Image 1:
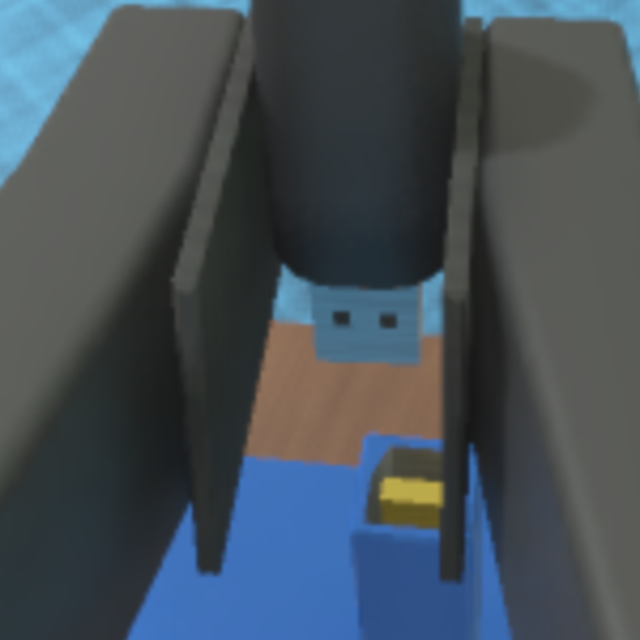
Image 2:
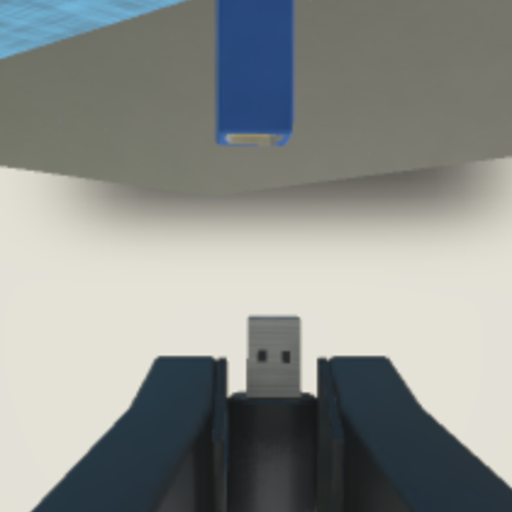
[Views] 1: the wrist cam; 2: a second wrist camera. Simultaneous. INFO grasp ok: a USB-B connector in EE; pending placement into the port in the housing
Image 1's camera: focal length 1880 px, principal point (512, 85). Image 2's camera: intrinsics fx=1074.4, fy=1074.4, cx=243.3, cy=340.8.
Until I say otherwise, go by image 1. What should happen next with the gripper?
Swing the USB-B connector's back end 5 deg to the near side, pivoting on its tip. Roll it 4 deg clockwise, as seen from its back end. Shift the USB-B connector 3.0 mm right. Then push it straight in.
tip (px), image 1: (371, 326)
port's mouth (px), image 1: (417, 487)
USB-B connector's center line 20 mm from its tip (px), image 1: (364, 155)
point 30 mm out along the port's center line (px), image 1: (409, 303)
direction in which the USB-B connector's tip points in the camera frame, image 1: [-0.03, 0.70, 0.72]
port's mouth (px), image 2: (253, 139)
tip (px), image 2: (273, 316)
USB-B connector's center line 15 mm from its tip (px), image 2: (272, 415)
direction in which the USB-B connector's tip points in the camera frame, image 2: [0.01, -1.00, -0.08]
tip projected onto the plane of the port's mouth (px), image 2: (273, 139)
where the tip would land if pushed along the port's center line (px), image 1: (383, 487)

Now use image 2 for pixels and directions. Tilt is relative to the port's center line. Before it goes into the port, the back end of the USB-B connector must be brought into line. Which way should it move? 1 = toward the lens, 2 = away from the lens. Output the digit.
1

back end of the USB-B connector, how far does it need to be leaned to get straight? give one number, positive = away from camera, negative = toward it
-5°
